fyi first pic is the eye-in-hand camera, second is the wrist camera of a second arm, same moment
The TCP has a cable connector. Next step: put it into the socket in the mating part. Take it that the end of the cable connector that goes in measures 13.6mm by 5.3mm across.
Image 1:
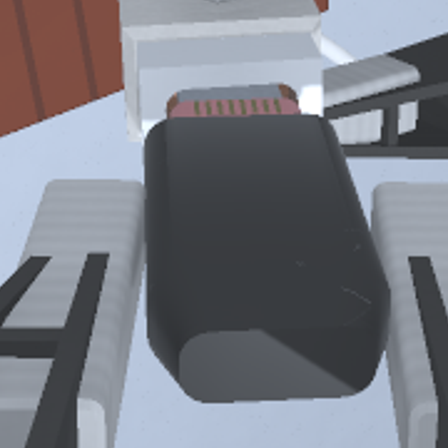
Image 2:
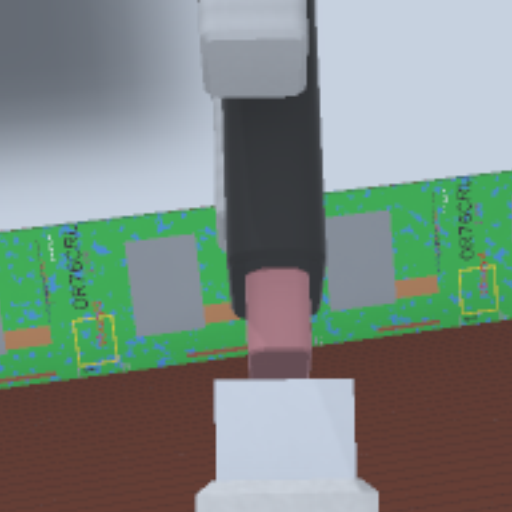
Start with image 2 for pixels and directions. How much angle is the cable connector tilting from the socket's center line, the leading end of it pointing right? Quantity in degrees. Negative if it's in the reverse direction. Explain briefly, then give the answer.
Leading end at [279, 370]
20 mm back along its center line: [271, 148]
If it were straight, that would be at [274, 145]
The difference has a component of 3.5 px left
At about 11.46 px/mm, that's 3.5 / 11.46 = 0.3 mm
Its tail end leans asin(0.3 / 20) = 1° that way, so its leading end points right
So: 1
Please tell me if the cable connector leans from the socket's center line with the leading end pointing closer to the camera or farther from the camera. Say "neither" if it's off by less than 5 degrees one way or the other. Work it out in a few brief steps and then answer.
Leading end at [279, 370]
20 mm back along its center line: [271, 148]
If it were straight, that would be at [274, 145]
The difference has a component of 3.1 px farther from the camera
At about 4.26 px/mm, that's 3.1 / 4.26 = 0.7 mm
Its tail end leans asin(0.7 / 20) = 2° that way, so its leading end points closer to the camera
So: neither
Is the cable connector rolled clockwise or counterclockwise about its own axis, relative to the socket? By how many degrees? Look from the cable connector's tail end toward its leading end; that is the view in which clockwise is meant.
clockwise, 1 degree
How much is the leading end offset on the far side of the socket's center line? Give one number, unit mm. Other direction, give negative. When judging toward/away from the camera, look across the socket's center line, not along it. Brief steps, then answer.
Image 2: leading end at [279, 370], socket at [280, 402]
Image 1: leading end at [235, 121], socket at [232, 111]
Let g be the gap along the axis, d the offset away from image 2's camera, and s the offset to the right in image 2
s ≈ 0.0 mm
In image 2 it looks 2.7 mm out along the axis: 0.98 g - 0.19 d = 2.7
In image 1 it looks 0.0 mm across the axis (right is positive): -0.97 d + 0.26 s = 0.0
Solving: g = 2.8 mm, d = 0.0 mm
So: 0.0
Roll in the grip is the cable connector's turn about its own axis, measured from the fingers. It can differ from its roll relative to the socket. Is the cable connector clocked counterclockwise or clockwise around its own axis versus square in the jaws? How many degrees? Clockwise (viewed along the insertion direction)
0 degrees
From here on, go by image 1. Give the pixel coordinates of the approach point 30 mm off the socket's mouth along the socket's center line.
[270, 250]
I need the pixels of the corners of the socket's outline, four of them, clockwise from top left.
[165, 90], [298, 82], [298, 131], [167, 140]
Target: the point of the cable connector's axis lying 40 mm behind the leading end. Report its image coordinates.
[274, 340]
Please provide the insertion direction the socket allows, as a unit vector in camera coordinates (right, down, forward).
[-0.12, -0.37, 0.92]
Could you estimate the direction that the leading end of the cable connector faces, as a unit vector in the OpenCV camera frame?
[-0.08, -0.39, 0.92]
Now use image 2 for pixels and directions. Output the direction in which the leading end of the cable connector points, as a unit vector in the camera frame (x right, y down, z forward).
[0.04, 0.98, -0.17]
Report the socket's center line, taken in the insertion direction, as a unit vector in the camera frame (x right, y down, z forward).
[0.02, 0.99, -0.14]
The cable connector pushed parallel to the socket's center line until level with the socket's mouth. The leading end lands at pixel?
[280, 402]
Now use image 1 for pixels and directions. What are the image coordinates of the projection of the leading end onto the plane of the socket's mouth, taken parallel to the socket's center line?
[232, 111]
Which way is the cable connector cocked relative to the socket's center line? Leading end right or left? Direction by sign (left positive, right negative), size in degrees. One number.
-2
